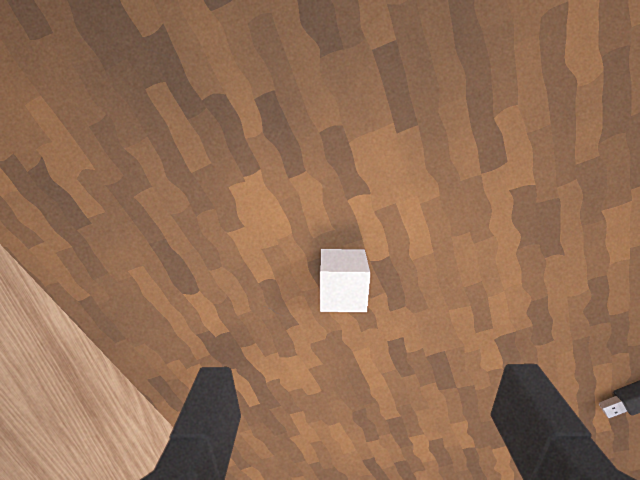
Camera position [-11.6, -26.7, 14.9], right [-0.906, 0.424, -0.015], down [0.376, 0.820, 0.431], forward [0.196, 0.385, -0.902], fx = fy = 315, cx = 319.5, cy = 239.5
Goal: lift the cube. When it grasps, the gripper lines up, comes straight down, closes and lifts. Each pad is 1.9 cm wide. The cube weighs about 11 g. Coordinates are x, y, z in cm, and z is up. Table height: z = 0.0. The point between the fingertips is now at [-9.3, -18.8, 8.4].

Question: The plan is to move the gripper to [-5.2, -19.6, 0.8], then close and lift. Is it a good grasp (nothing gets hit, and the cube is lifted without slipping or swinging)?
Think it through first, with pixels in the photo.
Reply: Open fingertips: [200, 280] and [344, 277]
Their height above the table: 0.8 cm
Way in: a finger hits the cube at [363, 311].
Answer: No
